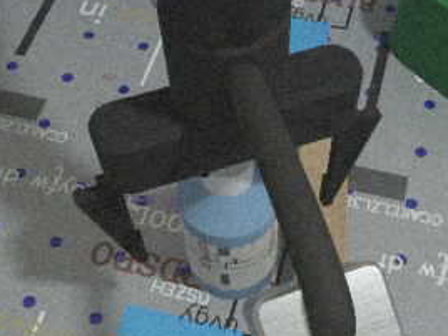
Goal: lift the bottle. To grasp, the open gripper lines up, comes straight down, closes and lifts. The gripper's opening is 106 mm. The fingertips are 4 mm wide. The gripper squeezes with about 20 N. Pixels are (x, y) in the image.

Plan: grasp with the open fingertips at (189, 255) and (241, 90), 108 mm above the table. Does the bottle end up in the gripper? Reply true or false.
true
